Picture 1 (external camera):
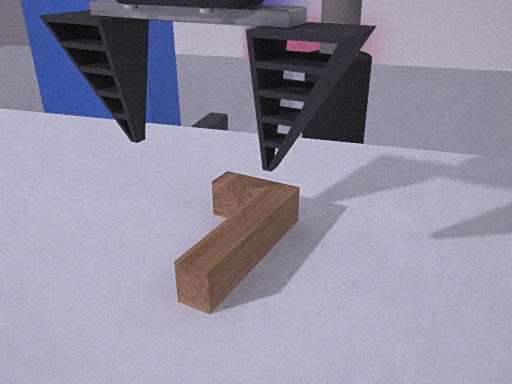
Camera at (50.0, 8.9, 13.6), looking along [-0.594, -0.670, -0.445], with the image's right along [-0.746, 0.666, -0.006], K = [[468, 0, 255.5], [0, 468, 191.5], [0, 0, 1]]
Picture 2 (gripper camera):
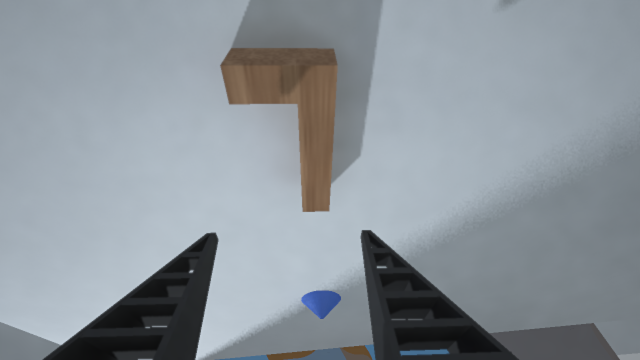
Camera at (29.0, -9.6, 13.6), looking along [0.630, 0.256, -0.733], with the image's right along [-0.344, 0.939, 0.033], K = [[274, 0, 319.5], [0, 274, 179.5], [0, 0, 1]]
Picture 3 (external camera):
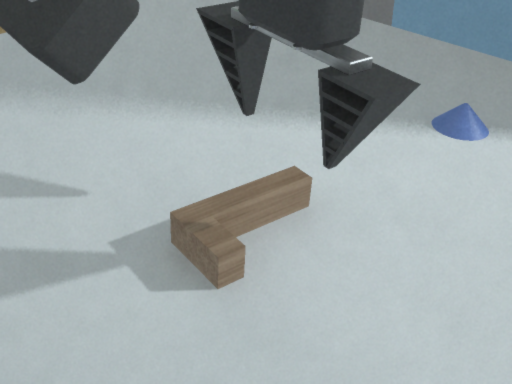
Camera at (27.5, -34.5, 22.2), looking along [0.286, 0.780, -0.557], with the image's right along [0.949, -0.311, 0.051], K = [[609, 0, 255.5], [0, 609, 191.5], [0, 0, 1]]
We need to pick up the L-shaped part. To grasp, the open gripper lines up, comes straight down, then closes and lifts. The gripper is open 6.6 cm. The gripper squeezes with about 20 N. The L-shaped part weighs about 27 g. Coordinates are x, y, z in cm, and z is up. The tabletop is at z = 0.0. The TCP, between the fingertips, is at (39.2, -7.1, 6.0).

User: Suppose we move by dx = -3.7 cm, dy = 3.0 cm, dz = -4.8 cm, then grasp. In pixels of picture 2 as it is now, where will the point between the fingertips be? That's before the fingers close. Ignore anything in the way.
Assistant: (368, 130)

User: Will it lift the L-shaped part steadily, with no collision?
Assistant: No.
